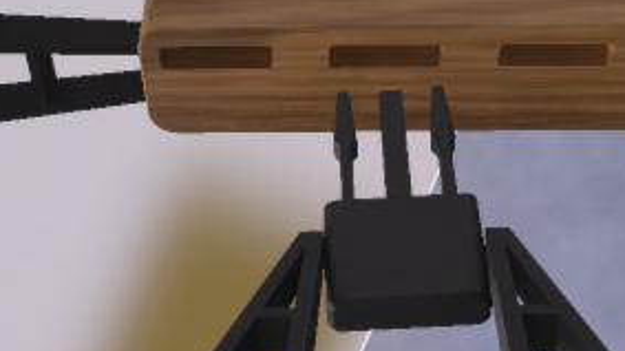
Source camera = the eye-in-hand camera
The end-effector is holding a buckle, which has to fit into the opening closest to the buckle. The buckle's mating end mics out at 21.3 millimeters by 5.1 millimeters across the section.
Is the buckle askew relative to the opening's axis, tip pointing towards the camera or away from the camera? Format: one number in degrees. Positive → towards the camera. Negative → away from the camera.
-1
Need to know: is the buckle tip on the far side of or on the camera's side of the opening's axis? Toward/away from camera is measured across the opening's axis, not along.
Camera's side
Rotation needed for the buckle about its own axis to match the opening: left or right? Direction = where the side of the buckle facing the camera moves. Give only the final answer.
Right
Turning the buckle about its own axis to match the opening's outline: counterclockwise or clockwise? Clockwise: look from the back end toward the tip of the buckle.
Clockwise
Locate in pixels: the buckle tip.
[390, 99]
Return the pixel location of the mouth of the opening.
[385, 56]
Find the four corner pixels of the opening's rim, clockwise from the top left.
[329, 45], [444, 44], [441, 67], [328, 67]
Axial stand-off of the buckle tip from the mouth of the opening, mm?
13.6 mm
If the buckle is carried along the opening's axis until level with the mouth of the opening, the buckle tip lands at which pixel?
[386, 49]
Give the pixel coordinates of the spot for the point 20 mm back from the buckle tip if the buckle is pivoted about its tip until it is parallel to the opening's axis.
[397, 180]
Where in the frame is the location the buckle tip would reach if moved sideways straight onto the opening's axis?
[390, 105]
